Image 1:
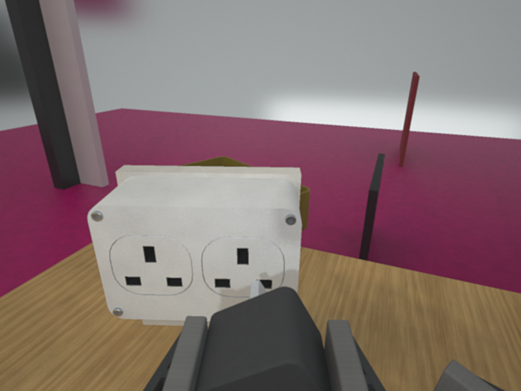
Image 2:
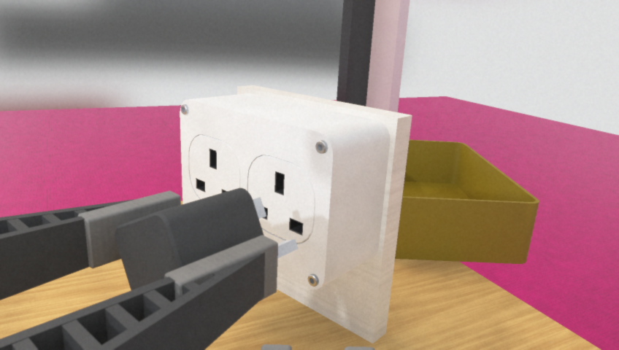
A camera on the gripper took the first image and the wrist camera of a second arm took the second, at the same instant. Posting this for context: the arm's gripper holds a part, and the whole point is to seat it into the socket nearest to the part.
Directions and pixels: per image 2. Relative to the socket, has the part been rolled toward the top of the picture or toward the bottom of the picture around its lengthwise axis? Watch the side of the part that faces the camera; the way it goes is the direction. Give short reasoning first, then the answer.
Across its tip, its midline runs from (258, 197) to (275, 252)
Matched to the socket, that would run from (267, 198) to (266, 250)
So it's rolled about 28° toward the top of the picture
=> Up

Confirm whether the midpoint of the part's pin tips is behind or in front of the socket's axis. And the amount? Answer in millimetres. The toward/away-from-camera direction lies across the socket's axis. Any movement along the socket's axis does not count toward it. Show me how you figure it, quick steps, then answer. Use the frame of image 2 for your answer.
Image 2: tip at (266, 224), socket at (278, 199)
Image 1: tip at (266, 298), socket at (243, 268)
Let g be the gap along the axis, d the offset away from image 2's camera, and s the offset downward in image 2
s ≈ 8.5 mm
In image 2 it looks 7.8 mm out along the axis: 0.75 g + 0.66 d - 0.02 s = 7.8
In image 1 it looks 12.7 mm across the axis (right is positive): -0.79 d + 0.61 s = 12.7
Solving: g = 19.0 mm, d = -9.5 mm
=> In front, 9.5 mm

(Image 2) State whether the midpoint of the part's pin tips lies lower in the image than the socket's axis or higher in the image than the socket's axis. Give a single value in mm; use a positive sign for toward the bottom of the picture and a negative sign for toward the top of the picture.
+8.5
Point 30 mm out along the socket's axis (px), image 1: (237, 310)
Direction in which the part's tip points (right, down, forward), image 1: [0.02, -0.40, 0.92]
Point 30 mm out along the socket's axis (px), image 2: (225, 217)
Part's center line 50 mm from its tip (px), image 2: (154, 268)
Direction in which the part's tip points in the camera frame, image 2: [0.66, -0.20, 0.72]
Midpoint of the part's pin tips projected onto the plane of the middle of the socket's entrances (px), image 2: (299, 212)
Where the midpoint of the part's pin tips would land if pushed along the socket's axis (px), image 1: (267, 273)
